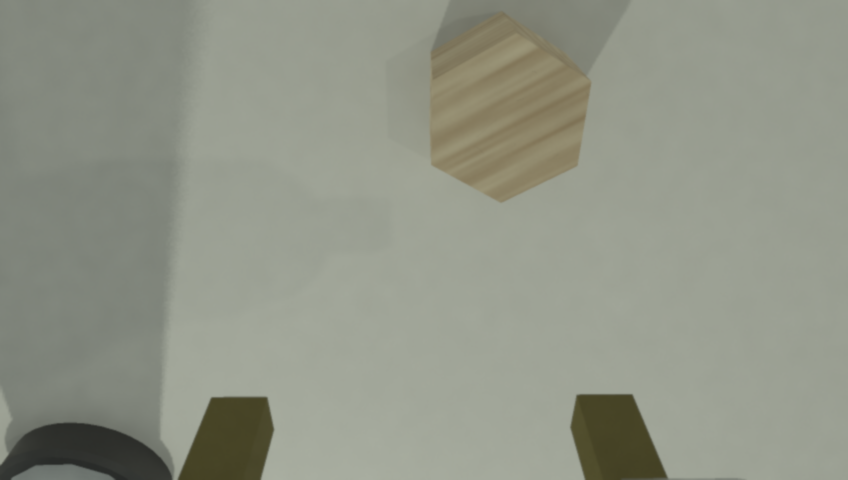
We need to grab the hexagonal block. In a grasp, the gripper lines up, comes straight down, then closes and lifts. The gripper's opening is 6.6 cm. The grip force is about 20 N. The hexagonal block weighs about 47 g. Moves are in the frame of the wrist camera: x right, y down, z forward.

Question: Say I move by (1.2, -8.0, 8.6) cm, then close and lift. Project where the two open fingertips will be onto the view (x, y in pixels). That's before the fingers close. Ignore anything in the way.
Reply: (367, 125) and (544, 124)

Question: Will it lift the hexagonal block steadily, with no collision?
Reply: No

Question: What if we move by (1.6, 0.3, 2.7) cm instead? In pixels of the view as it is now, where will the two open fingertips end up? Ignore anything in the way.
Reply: (358, 388) and (603, 386)

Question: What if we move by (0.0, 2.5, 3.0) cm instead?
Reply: (302, 465) and (542, 463)

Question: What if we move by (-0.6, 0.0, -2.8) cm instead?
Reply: (195, 454) and (578, 451)

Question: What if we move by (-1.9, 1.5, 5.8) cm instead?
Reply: (261, 400) and (465, 398)

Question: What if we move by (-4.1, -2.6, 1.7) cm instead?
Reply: (128, 284) and (390, 282)

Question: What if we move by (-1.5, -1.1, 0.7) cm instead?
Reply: (217, 351) and (499, 349)

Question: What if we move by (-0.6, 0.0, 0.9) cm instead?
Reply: (257, 395) and (536, 393)

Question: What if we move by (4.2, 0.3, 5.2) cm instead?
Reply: (450, 366) and (661, 364)
